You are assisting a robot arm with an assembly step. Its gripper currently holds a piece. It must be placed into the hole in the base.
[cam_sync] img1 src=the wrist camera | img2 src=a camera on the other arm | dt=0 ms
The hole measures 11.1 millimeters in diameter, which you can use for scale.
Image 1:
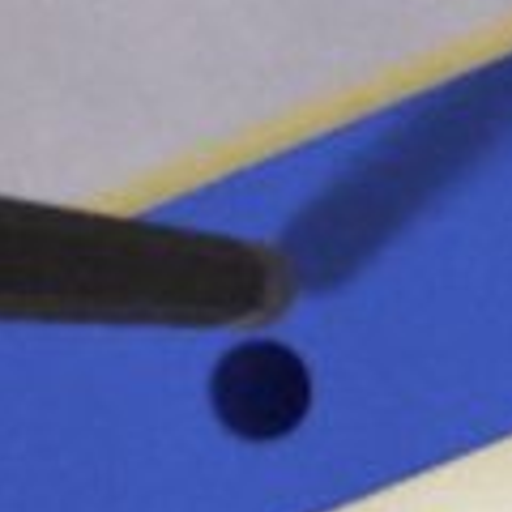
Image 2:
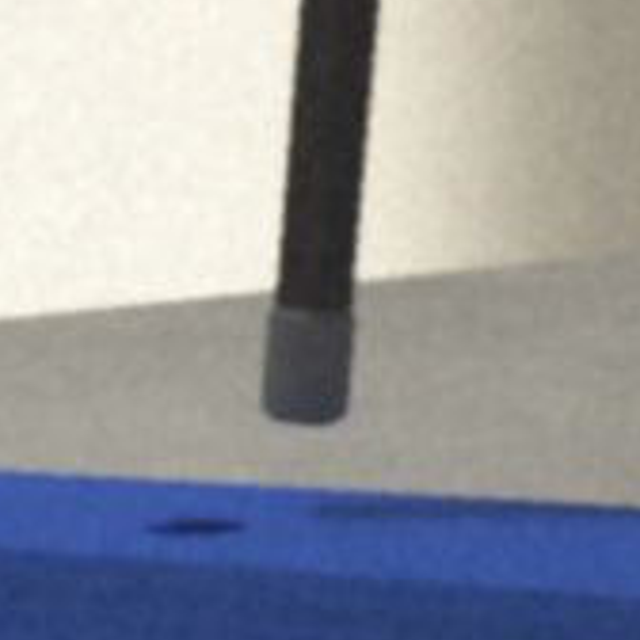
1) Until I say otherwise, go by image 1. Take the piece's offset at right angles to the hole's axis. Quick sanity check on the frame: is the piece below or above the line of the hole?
Above
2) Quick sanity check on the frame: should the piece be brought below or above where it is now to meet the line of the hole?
Below
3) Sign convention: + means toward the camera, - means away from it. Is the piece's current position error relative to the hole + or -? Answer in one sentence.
The error is +.
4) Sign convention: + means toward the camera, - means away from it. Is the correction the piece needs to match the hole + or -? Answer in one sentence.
The correction is -.
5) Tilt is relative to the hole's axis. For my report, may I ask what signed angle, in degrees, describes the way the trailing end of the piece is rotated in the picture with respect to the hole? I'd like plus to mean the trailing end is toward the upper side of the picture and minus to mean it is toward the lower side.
+2°
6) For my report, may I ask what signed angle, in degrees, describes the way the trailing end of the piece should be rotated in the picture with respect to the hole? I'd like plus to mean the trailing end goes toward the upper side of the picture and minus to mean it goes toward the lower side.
-2°
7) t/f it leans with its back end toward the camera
true
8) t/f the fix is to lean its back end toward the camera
false
